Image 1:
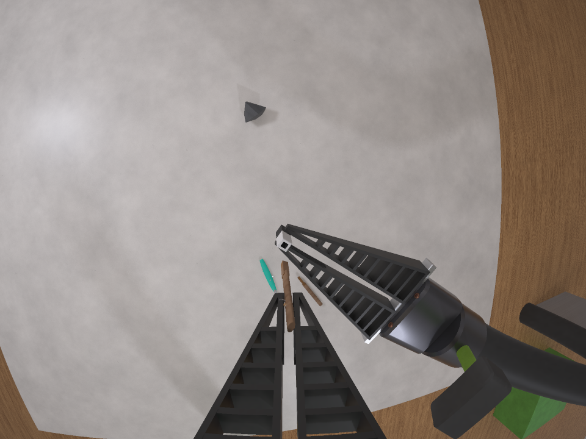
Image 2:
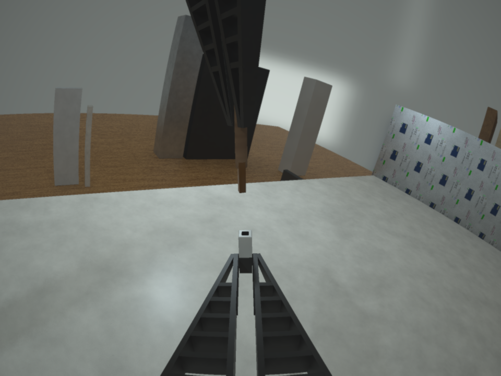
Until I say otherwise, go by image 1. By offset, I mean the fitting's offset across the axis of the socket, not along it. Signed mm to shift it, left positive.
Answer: -1.4 mm
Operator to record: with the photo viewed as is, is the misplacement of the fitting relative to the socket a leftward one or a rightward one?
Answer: Leftward
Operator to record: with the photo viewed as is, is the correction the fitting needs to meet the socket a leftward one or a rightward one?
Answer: Rightward
